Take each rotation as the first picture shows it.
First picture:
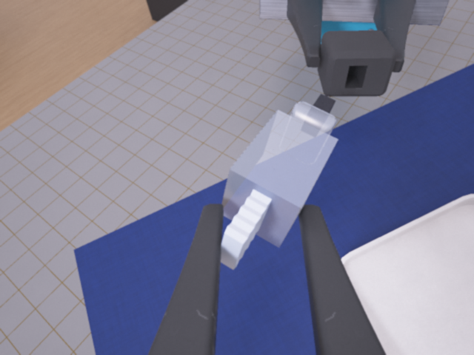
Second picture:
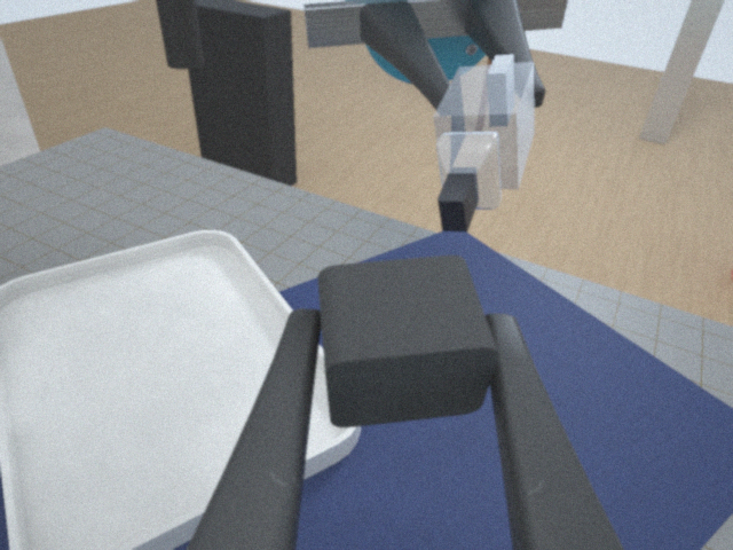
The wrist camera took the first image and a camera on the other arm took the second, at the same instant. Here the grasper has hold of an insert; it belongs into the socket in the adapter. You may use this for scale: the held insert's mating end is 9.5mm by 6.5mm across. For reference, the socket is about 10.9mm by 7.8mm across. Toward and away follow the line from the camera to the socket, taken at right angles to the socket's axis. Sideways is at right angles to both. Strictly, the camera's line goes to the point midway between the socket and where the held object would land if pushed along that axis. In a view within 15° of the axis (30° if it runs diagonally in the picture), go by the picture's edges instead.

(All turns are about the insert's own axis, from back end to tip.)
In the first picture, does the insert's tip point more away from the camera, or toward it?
away

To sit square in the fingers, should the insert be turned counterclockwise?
yes
